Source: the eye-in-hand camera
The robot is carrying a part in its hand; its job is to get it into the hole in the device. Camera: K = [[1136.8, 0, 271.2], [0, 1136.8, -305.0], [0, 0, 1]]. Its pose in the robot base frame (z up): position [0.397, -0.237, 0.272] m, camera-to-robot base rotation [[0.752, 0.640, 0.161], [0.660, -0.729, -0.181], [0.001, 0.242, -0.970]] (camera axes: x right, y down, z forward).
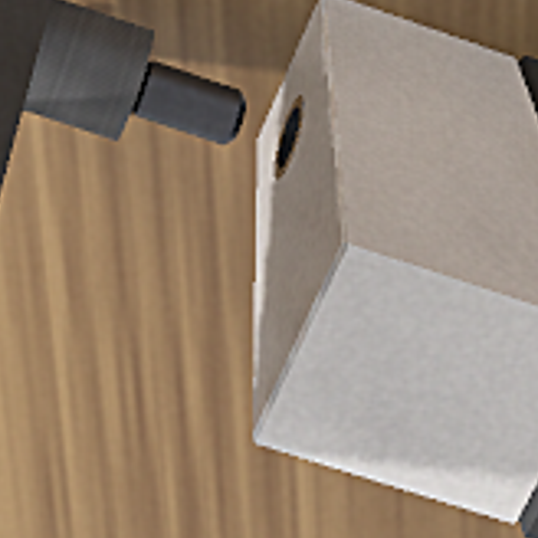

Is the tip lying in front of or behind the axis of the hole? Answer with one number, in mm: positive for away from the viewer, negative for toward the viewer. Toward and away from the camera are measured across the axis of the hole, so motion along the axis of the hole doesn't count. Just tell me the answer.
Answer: 0.0
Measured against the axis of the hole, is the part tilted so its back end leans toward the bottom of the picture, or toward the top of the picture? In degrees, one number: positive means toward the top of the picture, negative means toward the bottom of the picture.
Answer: 0
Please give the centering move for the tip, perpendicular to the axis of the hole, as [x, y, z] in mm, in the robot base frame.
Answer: [0.0, 0.0, 0.0]
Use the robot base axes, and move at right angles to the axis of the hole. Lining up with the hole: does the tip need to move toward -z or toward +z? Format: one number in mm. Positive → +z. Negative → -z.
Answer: 0.0
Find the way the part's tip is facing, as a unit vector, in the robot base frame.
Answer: [0.94, 0.34, 0.00]
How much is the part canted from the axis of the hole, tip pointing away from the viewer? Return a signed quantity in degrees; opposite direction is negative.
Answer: 0
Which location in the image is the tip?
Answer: (239, 120)
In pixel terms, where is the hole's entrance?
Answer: (289, 137)
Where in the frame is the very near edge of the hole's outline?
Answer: (295, 139)
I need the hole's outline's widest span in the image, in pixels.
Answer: 65
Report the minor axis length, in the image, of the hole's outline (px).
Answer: 14
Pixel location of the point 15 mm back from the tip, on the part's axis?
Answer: (96, 72)
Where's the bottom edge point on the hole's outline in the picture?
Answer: (280, 168)
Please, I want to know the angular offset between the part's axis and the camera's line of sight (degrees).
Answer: 80
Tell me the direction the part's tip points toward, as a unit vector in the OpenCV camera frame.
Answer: [0.93, 0.35, 0.09]
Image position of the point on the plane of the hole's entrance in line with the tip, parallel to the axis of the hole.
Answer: (289, 137)
